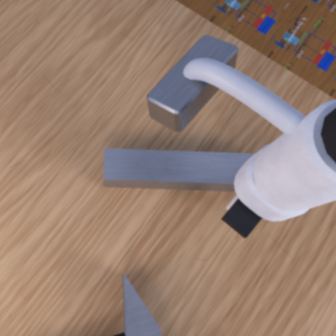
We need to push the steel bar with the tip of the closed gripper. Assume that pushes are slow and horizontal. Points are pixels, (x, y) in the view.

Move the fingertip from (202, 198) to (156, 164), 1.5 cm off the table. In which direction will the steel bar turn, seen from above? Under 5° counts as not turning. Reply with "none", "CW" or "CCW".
CW

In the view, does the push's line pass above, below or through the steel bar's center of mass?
Below it

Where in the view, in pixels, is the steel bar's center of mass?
(186, 171)
